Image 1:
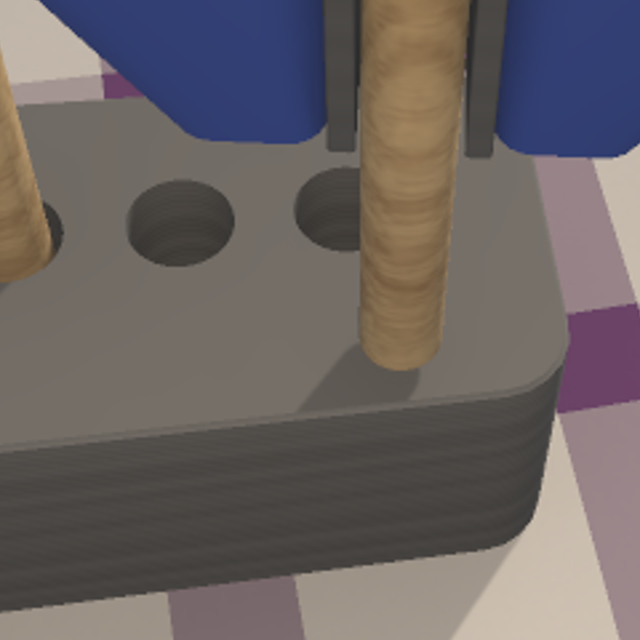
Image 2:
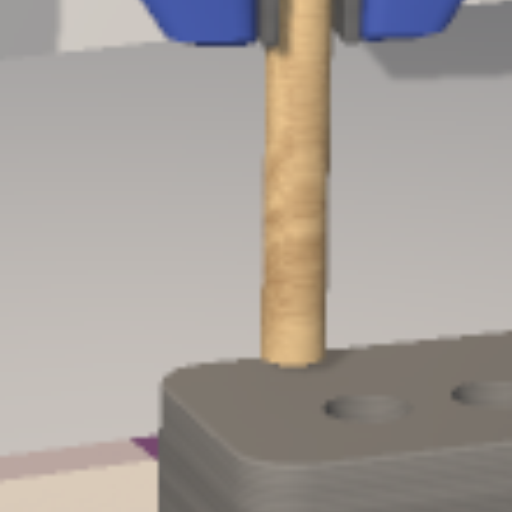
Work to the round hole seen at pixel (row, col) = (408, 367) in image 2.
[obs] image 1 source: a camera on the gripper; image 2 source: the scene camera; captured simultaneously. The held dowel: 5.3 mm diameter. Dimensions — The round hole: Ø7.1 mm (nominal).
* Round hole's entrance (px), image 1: (346, 208)
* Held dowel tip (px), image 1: (400, 334)
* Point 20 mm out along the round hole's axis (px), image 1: (343, 8)
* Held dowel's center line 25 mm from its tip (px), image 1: (412, 83)
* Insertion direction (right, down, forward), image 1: [-0.13, 0.55, 0.82]
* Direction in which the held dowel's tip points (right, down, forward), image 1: [-0.14, 0.55, 0.82]
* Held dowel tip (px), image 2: (293, 355)
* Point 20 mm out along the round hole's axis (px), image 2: (374, 165)
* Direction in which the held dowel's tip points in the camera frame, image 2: [-0.03, 0.99, 0.15]
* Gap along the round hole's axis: 0.0013 m
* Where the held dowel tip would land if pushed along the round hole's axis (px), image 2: (292, 370)
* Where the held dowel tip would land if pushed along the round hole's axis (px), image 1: (400, 345)
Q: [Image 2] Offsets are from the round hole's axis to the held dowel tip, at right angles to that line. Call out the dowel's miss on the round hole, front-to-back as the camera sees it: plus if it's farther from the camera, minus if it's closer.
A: +9.6 mm
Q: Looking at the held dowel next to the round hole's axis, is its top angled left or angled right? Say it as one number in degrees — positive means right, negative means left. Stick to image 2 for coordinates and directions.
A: 0
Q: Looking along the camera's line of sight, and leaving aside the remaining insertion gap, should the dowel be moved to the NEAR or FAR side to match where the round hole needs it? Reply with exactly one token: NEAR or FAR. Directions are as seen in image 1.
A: FAR
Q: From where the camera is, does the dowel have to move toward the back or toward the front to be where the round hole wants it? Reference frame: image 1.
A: back
